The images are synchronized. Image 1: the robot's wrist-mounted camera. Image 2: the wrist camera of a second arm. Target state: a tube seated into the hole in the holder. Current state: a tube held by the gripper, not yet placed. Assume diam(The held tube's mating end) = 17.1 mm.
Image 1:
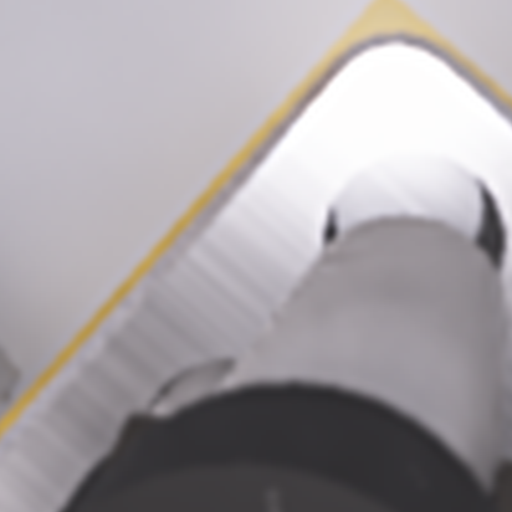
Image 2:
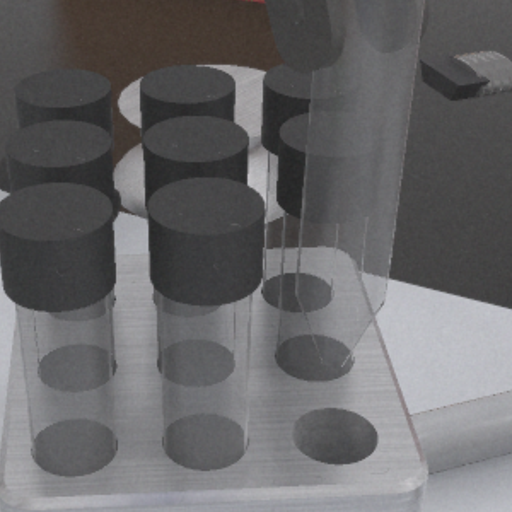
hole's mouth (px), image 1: (414, 241)
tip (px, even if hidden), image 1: (415, 288)
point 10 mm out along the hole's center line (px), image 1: (416, 253)
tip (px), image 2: (332, 362)
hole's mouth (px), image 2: (334, 435)
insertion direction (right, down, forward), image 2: [0.01, 0.81, 0.59]
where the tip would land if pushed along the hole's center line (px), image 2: (326, 429)
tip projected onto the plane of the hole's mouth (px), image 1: (412, 265)
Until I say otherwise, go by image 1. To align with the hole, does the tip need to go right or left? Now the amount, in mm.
right, 0.2 mm
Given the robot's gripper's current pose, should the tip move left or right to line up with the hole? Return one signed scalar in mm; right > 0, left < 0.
0.2
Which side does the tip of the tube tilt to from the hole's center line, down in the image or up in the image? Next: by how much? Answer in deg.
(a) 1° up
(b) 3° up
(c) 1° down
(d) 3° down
b
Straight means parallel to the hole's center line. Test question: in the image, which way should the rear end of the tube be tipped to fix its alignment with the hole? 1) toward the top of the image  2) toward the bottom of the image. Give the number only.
1
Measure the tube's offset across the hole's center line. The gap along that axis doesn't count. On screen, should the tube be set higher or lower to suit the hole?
higher
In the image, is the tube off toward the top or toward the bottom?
Bottom
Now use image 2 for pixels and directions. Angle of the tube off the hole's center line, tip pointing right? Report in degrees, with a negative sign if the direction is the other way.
-1
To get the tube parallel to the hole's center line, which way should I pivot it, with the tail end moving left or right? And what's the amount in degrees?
left, 1°
